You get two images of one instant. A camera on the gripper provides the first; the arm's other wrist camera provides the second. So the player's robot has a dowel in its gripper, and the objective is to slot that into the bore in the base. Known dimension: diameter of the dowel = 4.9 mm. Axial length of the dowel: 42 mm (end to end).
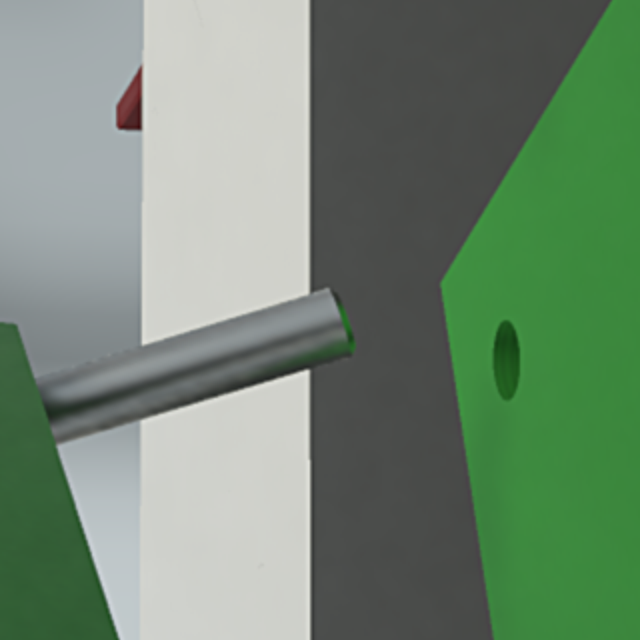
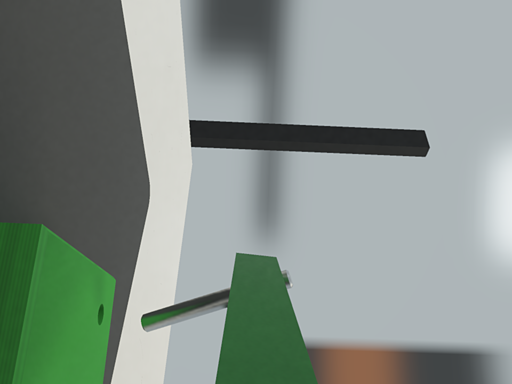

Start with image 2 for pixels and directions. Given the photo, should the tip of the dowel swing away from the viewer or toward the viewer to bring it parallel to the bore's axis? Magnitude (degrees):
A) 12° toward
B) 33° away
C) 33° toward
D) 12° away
A
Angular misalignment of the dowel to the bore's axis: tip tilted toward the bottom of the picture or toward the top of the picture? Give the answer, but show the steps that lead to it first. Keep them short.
Tip at [144, 323]
30 mm back along its center line: [248, 291]
If it were straight, that would be at [254, 327]
The difference has a component of 35.4 px toward the top of the picture
At about 3.84 px/mm, that's 35.4 / 3.84 = 9.2 mm
Its rear end leans asin(9.2 / 30) = 18° that way, so its tip points toward the bottom of the picture
Answer: down
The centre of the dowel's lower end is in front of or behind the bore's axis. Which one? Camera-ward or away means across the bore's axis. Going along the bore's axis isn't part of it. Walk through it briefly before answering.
Image 2: tip at [144, 323], bore at [100, 314]
Image 1: tip at [346, 320], bore at [506, 360]
Let g be the gap along the axis, d the offset away from image 2's camera, and s the offset downward in image 2
s ≈ 2.0 mm
In image 2 it looks 11.4 mm out along the axis: 0.97 g + 0.26 d = 11.4
In image 1 it looks -2.3 mm across the axis (down is positive): -0.87 d - 0.5 s = -2.3
Solving: g = 11.4 mm, d = 1.5 mm
Answer: behind
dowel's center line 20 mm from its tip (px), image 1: [69, 404]
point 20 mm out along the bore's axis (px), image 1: [219, 349]
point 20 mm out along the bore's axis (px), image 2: [175, 317]
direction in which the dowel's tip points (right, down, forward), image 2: [-0.95, 0.31, 0.09]
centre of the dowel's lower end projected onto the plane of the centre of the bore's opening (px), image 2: [101, 322]
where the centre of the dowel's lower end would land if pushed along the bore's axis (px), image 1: [510, 326]
